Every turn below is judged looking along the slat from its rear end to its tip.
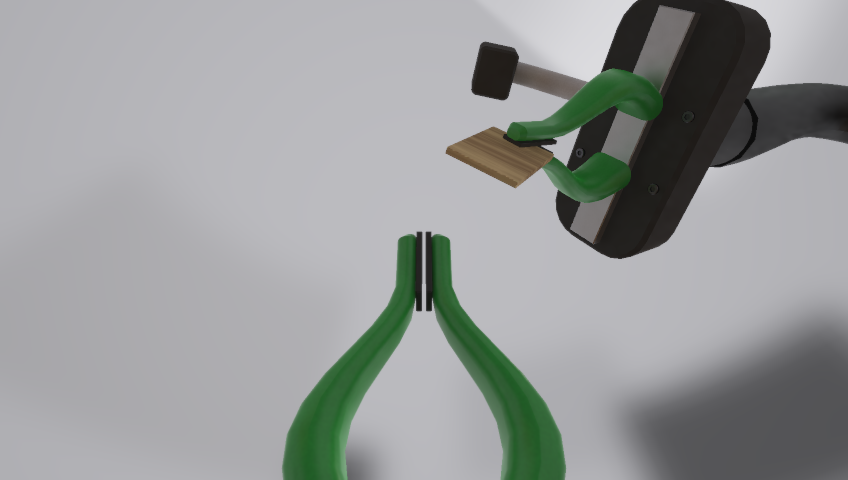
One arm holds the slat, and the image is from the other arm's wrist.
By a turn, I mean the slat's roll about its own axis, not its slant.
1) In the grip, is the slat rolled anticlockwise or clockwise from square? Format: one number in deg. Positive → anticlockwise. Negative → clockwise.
5

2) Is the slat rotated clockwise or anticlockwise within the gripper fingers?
Anticlockwise
